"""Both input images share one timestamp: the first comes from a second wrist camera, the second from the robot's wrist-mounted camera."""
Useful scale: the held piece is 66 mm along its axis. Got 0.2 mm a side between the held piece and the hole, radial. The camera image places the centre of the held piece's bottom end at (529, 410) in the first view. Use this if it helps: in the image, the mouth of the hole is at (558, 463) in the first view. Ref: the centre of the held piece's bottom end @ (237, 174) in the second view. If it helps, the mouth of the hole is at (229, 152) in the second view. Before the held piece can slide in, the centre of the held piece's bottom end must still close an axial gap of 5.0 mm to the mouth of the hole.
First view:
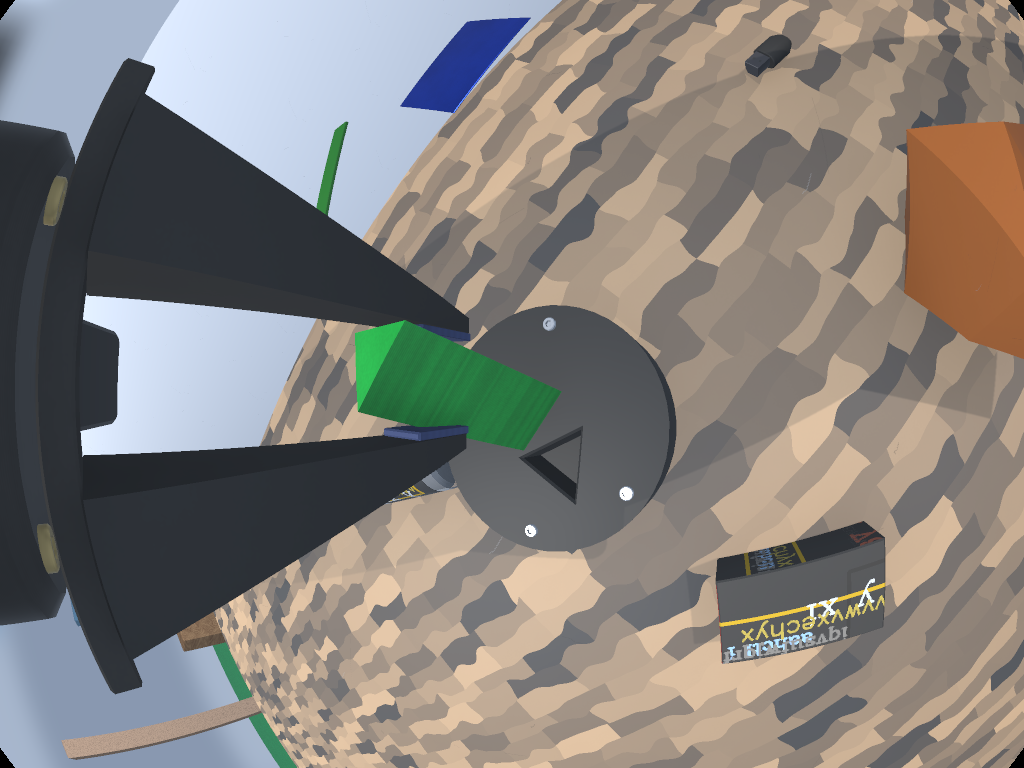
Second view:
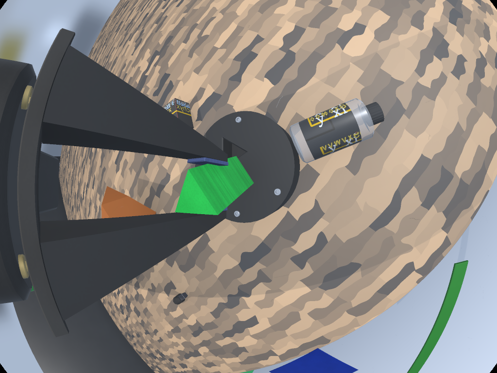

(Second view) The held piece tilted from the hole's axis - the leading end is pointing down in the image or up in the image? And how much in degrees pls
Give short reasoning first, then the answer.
Leading end at (237, 174)
50 mm back along its center line: (208, 190)
If it were straight, that would be at (194, 175)
The difference has a component of 13.6 px down in the image
At about 1.79 px/mm, that's 13.6 / 1.79 = 7.6 mm
Its rear end leans asin(7.6 / 50) = 9° that way, so its leading end points up in the image
Final answer: up, 9 degrees
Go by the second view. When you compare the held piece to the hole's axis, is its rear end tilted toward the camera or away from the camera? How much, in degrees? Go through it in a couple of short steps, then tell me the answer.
Leading end at (237, 174)
50 mm back along its center line: (208, 190)
If it were straight, that would be at (194, 175)
The difference has a component of 12.7 px toward the camera
At about 1.38 px/mm, that's 12.7 / 1.38 = 9.2 mm
Its rear end leans asin(9.2 / 50) = 11° that way, so its leading end points away from the camera
Final answer: toward, 11 degrees
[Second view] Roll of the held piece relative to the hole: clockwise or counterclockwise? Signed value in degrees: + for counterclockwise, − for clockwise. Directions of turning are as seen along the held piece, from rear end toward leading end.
-29
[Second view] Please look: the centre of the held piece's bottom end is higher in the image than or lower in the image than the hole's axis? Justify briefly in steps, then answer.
Leading end at (237, 174), hole at (229, 152)
Gap along the axis ≈ 5.0 mm
Pushed straight in, it lands at (240, 174)
Its miss has a component of 20.7 px down in the image
Scale that way ≈ 1.22 px/mm
Offset = 20.7 / 1.22 = 17.0 mm
Final answer: lower
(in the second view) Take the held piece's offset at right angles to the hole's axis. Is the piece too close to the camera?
Yes.
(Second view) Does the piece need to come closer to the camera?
No.
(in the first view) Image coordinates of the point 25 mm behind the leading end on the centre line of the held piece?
(482, 394)
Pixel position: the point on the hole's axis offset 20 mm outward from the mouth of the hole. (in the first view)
(533, 469)
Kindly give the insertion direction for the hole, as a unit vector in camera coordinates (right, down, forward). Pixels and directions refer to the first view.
[0.51, 0.09, 0.86]
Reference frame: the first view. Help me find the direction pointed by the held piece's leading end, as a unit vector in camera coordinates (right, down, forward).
[0.62, 0.26, 0.74]
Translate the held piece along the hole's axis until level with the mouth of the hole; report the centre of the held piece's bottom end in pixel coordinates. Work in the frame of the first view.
(536, 411)
